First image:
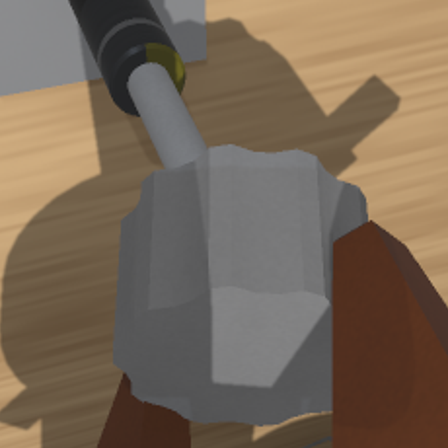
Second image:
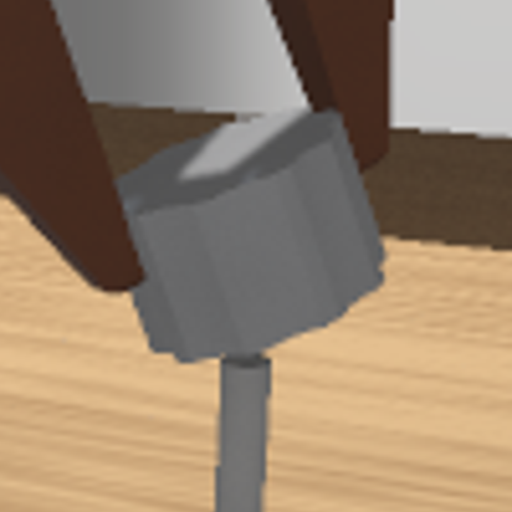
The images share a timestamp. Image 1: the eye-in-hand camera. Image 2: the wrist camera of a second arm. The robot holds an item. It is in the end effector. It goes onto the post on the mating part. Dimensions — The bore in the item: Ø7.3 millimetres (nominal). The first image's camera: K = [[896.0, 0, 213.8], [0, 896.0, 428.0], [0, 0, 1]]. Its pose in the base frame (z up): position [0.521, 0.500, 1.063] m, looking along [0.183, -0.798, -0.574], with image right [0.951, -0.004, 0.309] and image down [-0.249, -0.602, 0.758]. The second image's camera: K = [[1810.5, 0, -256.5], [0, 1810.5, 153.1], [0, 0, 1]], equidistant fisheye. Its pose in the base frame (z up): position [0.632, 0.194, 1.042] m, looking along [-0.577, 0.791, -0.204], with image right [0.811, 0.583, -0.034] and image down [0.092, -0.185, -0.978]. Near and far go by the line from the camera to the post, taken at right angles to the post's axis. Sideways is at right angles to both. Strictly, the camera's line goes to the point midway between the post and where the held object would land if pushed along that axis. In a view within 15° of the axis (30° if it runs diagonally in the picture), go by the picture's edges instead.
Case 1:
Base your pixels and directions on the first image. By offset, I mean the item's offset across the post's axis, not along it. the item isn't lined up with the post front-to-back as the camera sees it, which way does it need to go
forward, toward the camera
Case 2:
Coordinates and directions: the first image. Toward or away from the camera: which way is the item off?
Away from the camera
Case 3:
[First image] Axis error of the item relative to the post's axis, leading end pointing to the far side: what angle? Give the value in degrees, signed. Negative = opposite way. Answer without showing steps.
-3
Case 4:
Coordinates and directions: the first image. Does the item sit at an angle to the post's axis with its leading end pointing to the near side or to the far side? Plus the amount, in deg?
near side, 3°
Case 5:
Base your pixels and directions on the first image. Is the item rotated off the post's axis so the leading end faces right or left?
right
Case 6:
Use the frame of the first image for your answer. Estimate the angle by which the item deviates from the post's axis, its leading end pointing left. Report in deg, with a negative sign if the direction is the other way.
-21
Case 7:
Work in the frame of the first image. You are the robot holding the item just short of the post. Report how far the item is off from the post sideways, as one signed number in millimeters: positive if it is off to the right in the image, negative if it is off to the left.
+2.6 mm
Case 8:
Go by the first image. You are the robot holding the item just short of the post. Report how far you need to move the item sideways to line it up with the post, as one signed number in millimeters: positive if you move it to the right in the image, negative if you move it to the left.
-2.6 mm
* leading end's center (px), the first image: (245, 234)
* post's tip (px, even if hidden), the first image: (204, 195)
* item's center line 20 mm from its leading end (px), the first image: (247, 358)
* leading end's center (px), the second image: (268, 302)
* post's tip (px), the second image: (246, 359)
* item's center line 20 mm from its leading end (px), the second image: (220, 167)
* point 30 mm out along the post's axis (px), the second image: (253, 144)
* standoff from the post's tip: 0.88 cm
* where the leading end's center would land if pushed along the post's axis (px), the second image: (265, 364)
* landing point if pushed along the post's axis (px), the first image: (225, 196)
